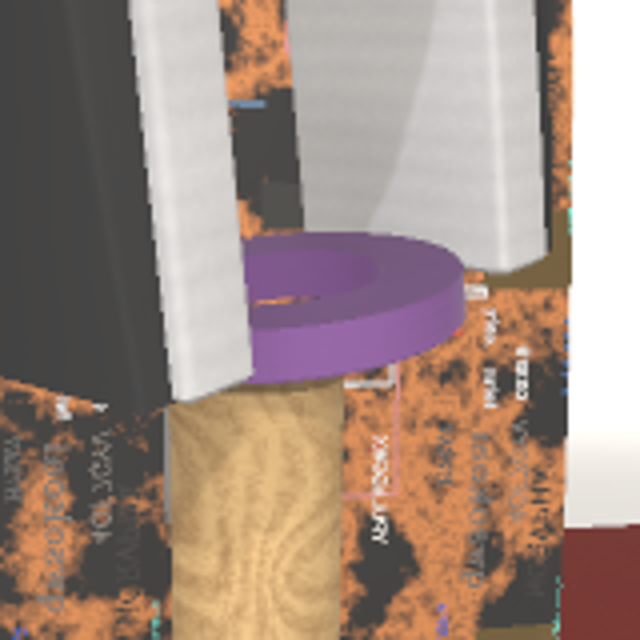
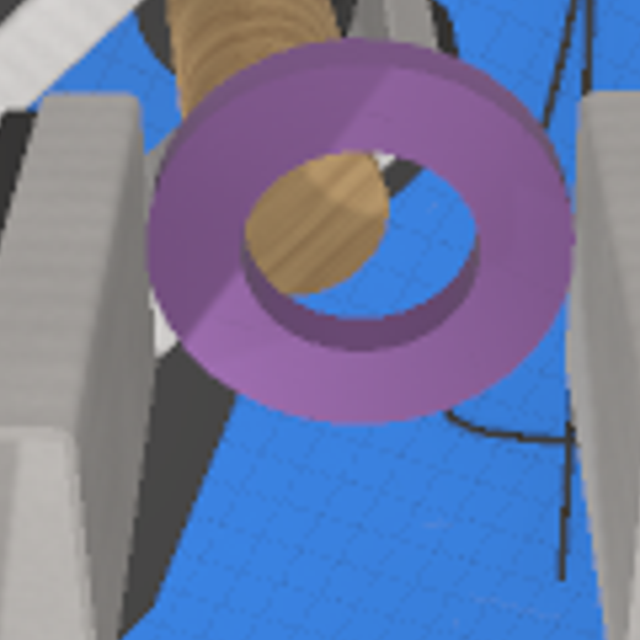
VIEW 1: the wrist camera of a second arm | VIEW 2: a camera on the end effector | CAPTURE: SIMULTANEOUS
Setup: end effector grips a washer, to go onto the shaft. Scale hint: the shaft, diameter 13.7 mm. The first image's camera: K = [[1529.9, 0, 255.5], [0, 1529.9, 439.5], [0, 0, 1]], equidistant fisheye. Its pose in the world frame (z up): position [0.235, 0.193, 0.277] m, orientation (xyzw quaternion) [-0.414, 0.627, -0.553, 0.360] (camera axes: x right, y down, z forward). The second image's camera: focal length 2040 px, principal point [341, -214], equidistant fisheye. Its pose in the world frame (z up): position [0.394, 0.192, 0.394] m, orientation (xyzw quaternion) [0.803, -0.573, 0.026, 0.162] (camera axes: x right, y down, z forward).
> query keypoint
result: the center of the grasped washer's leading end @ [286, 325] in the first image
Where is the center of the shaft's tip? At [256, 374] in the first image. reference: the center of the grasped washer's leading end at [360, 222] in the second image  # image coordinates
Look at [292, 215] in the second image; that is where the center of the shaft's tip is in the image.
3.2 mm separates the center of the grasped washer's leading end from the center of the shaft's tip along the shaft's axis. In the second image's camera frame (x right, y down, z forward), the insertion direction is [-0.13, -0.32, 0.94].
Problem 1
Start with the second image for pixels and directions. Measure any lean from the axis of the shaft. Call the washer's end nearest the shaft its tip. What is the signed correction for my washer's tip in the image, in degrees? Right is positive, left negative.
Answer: -8°
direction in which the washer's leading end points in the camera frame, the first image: [0.09, 0.93, 0.36]
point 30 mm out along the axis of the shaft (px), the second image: [348, 478]
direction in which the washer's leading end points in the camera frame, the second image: [0.01, -0.33, 0.94]
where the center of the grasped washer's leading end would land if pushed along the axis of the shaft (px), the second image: [354, 199]
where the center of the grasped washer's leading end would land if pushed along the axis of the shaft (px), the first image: [285, 364]

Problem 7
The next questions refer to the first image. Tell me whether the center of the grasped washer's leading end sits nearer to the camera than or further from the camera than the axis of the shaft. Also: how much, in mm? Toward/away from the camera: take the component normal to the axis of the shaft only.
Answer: 4 mm further

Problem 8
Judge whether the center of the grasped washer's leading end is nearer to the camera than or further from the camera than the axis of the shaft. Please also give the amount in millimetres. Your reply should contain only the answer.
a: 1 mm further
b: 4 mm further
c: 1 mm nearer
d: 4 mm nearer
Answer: b

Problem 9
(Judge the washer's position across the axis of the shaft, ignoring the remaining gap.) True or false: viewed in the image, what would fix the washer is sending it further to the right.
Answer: False

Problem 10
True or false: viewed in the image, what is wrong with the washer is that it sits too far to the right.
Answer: True

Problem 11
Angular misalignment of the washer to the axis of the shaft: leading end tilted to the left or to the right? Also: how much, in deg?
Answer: 5 degrees right

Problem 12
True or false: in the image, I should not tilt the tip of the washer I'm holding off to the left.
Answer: False
